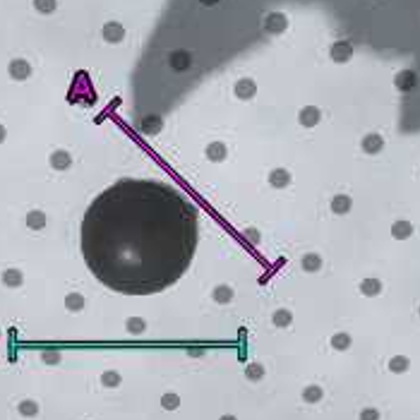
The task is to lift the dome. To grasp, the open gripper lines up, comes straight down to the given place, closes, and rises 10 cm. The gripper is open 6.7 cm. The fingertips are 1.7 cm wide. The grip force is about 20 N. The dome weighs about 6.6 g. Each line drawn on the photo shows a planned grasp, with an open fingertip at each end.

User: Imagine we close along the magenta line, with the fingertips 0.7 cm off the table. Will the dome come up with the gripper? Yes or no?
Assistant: No
